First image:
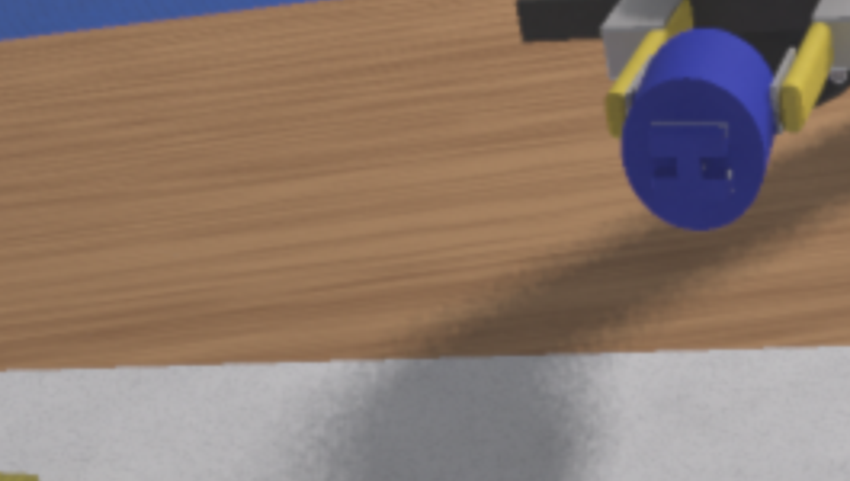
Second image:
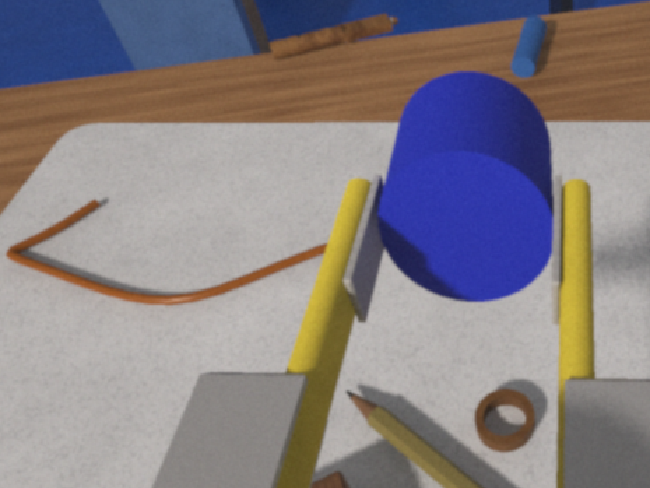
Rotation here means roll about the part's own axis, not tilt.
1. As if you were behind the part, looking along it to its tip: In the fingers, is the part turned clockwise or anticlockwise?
anticlockwise
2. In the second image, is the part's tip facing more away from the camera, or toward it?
away
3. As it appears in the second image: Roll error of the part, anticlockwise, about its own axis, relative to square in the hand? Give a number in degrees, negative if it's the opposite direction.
4
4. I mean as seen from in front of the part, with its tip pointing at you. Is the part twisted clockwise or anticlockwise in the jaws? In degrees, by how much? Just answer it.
4 degrees clockwise
